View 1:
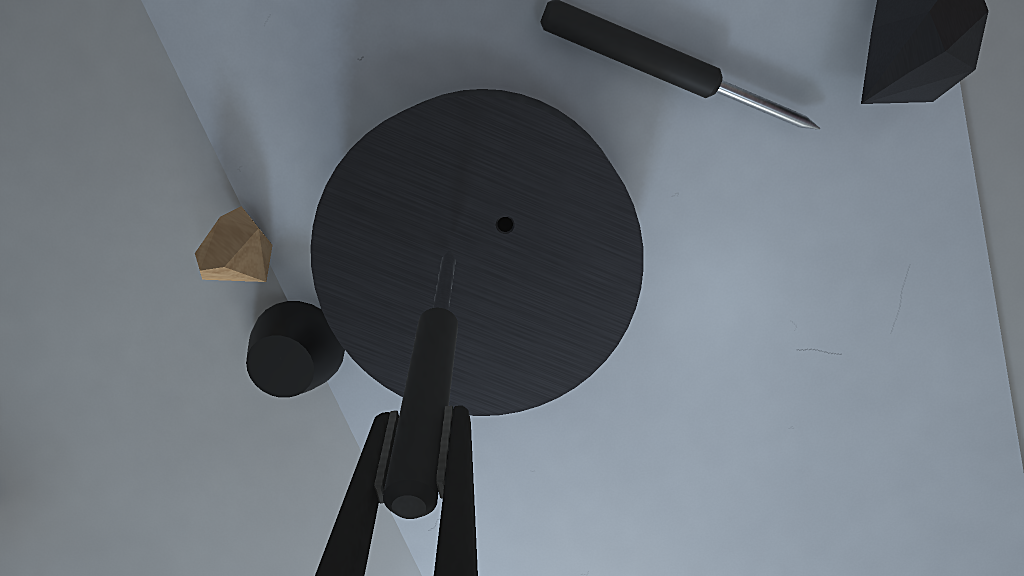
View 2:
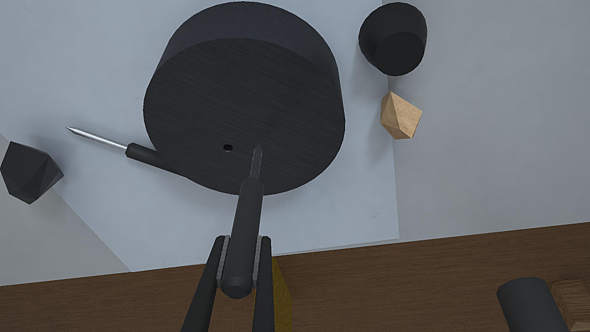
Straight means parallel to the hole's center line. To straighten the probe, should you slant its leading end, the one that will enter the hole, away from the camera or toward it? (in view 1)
away
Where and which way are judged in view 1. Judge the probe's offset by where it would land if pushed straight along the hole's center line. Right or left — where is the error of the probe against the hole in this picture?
Left
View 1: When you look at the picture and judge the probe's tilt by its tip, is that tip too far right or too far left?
The tip is too far left.
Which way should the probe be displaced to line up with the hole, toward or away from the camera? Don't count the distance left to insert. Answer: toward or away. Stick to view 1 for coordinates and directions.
toward
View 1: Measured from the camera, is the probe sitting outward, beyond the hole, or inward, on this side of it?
Outward
